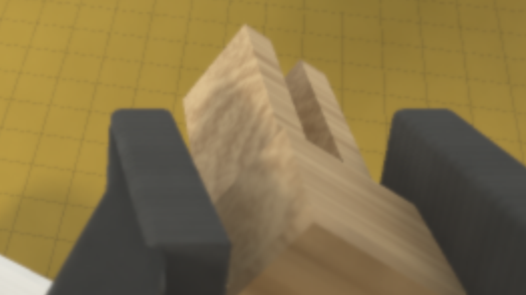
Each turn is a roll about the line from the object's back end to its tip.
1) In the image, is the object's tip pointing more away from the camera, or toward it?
away
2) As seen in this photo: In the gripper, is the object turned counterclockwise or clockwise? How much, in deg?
31 degrees clockwise
